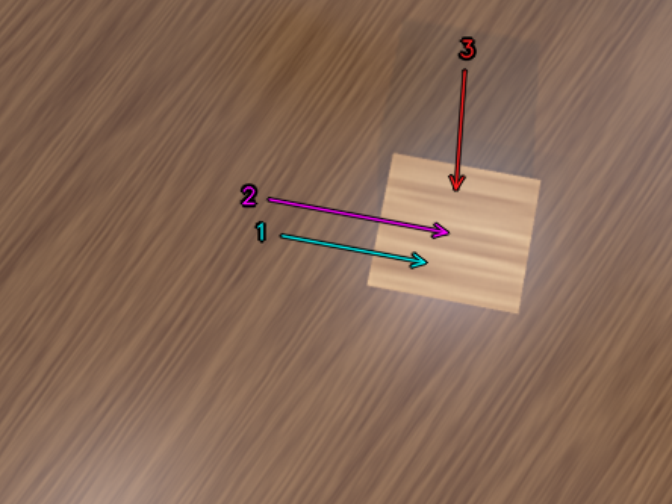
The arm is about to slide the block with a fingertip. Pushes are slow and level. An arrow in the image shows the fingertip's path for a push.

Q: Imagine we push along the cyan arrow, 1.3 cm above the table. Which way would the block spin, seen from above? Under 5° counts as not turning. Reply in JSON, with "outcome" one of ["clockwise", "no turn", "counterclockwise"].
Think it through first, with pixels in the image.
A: The push goes from (282, 235) to (424, 262).
In the image, it goes mostly right.
The center of mass is at (454, 232).
The push's line passes below the center of mass.
Pushing right, below the center of mass, turns it counterclockwise.
Answer: {"outcome": "counterclockwise"}
